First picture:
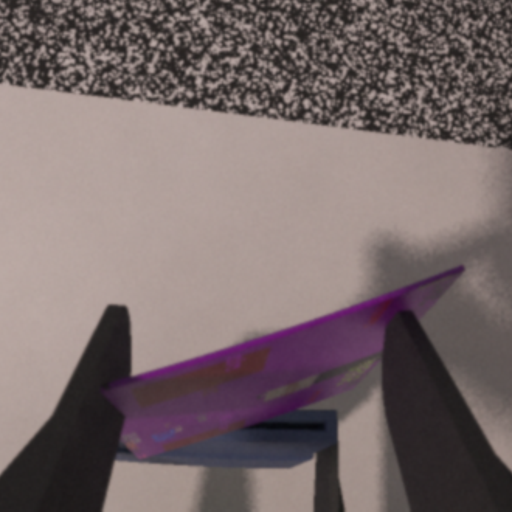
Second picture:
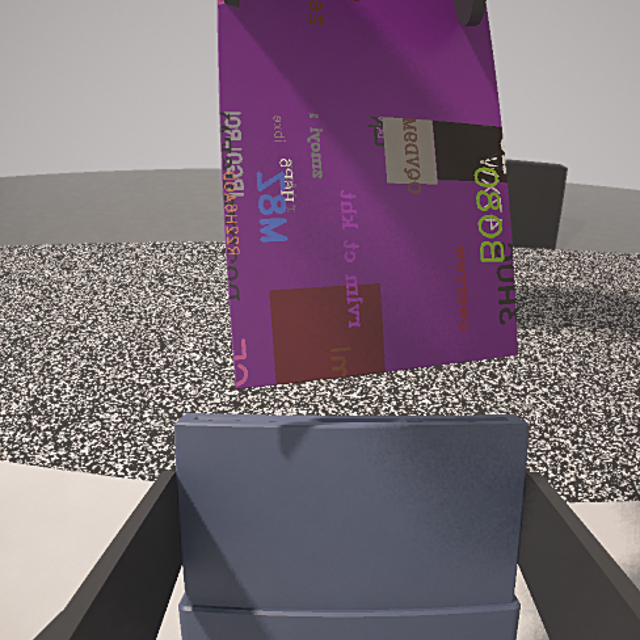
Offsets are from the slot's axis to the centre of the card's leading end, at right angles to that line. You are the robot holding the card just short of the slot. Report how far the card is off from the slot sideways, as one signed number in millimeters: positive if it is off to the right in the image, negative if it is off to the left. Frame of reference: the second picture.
+6.6 mm
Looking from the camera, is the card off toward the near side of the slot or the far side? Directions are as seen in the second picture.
Near side
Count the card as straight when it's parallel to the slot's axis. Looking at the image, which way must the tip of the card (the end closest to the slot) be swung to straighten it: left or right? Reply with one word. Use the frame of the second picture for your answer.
left
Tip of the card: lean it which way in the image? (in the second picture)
Left
